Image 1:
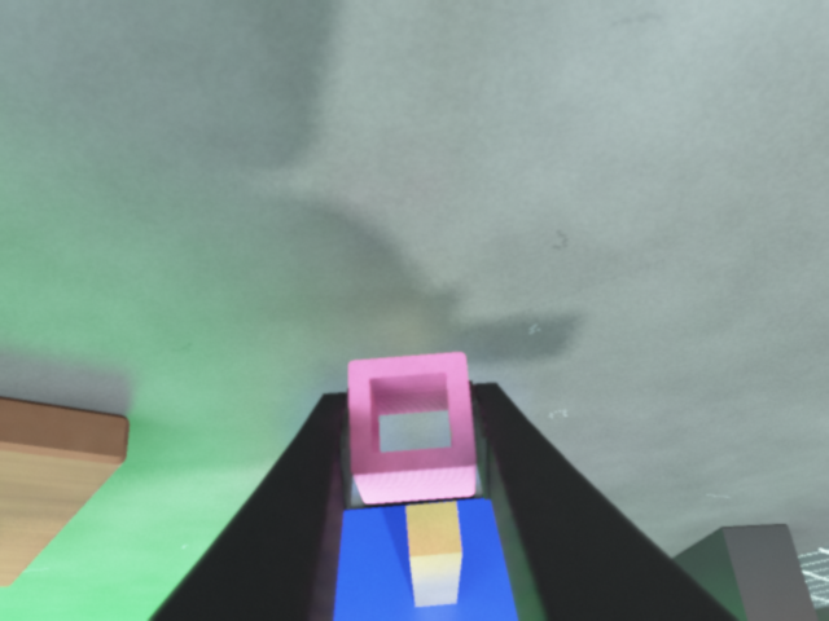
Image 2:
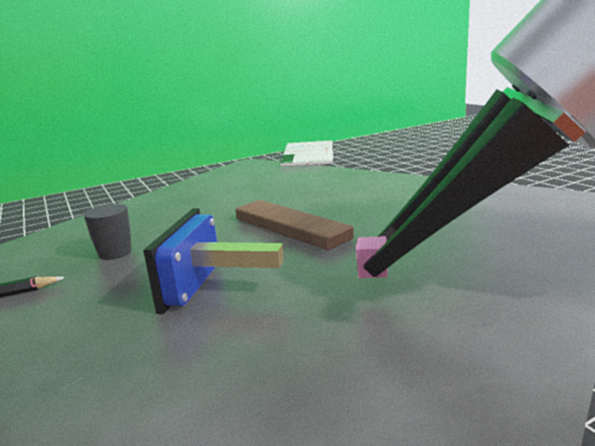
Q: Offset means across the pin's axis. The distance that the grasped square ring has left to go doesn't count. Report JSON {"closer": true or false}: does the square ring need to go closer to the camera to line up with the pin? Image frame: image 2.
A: {"closer": true}
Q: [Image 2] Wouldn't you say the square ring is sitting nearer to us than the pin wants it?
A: No
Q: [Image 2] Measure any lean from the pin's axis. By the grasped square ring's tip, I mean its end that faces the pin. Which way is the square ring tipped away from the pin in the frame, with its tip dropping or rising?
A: dropping
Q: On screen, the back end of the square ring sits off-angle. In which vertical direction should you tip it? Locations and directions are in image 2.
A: Down
